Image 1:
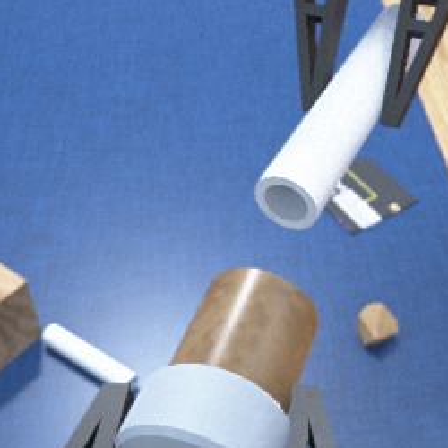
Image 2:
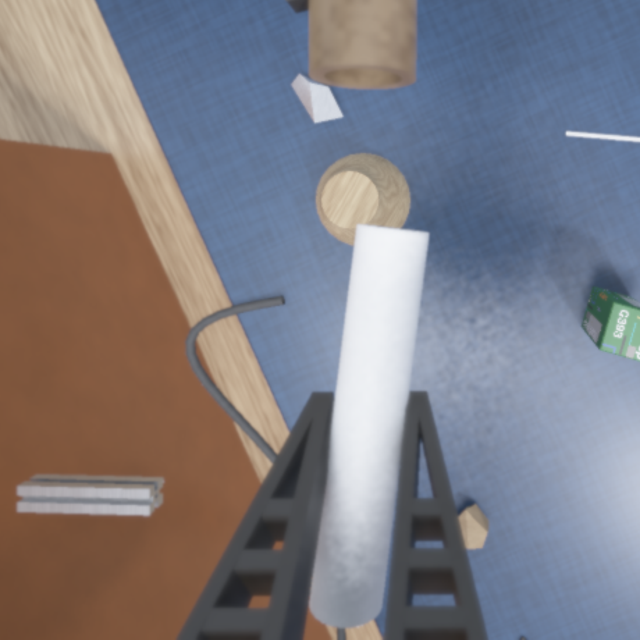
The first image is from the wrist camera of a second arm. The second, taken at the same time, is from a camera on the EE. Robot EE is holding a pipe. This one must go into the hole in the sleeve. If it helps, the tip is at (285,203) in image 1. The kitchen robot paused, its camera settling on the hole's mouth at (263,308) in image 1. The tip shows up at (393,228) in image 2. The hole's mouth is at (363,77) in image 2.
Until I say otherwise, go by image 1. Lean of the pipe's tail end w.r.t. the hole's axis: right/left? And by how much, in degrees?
Right, 6.8°

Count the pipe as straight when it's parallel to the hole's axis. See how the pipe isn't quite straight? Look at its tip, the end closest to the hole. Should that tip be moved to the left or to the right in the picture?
Right

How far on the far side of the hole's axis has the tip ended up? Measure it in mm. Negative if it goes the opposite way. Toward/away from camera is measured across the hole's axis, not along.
3.5

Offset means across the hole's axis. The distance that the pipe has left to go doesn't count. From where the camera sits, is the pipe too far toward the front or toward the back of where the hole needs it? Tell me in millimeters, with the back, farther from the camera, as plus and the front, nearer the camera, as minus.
+3.5 mm
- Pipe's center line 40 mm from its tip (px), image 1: (376,67)
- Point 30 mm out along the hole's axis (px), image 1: (325,162)
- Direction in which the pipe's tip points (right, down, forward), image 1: [-0.38, 0.60, -0.70]
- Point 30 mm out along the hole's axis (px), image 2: (363,286)
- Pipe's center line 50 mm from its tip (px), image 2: (351,563)
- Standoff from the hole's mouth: 21.8 mm
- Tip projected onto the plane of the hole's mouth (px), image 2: (393,81)
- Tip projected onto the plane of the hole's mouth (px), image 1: (235,312)

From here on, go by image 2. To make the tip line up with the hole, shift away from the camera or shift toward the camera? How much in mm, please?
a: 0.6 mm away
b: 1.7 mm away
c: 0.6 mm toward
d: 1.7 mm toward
d
